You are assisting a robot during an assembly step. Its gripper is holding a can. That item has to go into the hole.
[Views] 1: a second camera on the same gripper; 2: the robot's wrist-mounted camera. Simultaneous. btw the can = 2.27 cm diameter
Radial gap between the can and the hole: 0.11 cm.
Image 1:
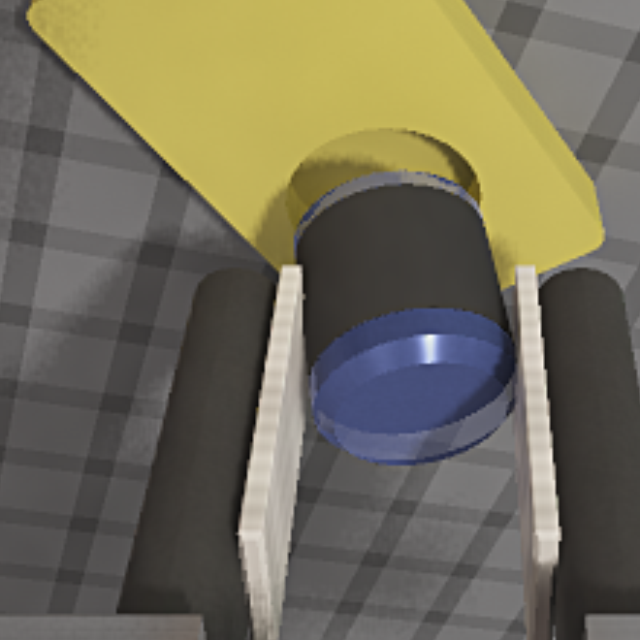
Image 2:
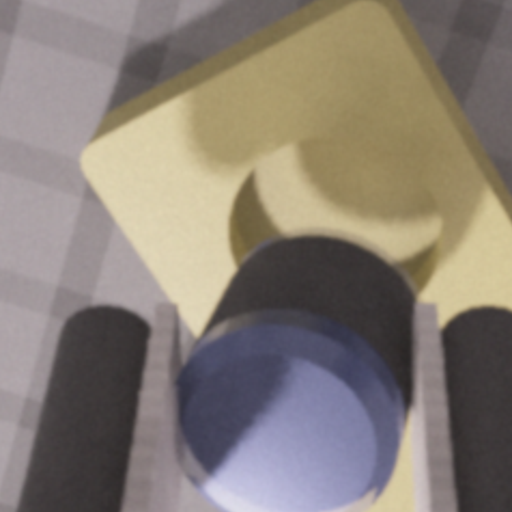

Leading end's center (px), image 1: [386, 225]
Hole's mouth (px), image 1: [383, 201]
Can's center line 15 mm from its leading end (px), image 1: [405, 324]
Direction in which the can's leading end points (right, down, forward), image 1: [-0.16, -0.70, 0.70]
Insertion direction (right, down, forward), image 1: [-0.06, -0.67, 0.74]
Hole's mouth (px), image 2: [334, 236]
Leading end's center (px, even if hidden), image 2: [327, 314]
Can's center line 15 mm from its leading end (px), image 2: [302, 380]
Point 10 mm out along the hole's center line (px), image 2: [329, 277]
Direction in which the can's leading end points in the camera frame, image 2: [0.16, -0.36, 0.92]
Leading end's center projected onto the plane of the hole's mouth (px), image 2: [332, 275]
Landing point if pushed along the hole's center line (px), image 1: [384, 172]

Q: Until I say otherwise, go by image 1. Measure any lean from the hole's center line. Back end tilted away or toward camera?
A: away

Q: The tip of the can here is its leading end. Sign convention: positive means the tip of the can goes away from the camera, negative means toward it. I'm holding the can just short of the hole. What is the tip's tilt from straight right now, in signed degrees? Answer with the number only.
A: -3

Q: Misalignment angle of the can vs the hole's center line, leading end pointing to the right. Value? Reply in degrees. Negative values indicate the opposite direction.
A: -6

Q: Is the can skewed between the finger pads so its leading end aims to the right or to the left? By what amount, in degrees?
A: Left, 9 degrees

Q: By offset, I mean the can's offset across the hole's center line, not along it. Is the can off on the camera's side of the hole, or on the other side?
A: the camera's side

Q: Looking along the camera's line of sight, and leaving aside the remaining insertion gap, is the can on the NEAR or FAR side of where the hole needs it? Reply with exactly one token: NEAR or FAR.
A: NEAR
